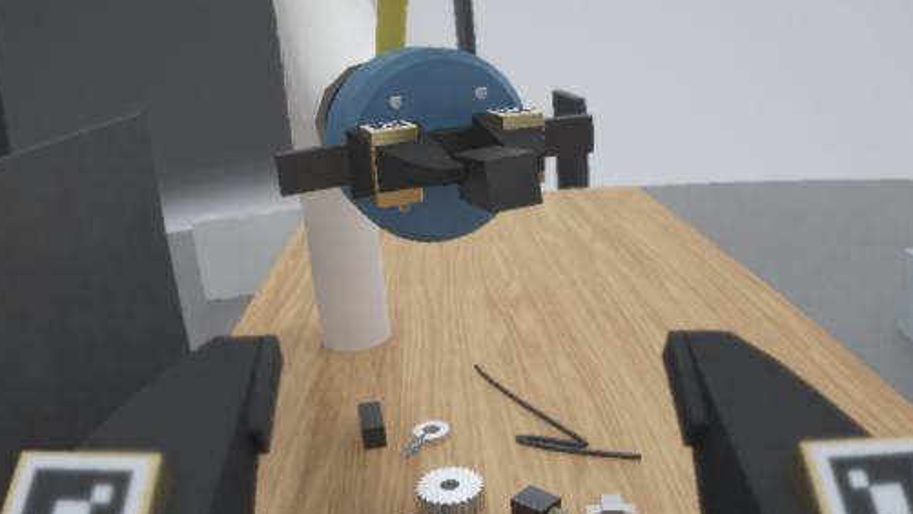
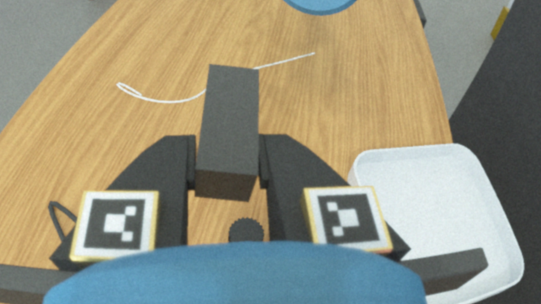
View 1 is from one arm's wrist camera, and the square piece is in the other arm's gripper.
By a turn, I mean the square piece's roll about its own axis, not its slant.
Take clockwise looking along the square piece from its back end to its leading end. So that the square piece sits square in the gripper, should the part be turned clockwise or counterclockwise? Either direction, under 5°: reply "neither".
neither
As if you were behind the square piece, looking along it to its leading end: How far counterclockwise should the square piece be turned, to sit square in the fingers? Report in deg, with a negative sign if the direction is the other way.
+3.8
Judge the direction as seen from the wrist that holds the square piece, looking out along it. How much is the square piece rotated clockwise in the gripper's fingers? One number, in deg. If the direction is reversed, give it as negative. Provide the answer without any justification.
+3.8
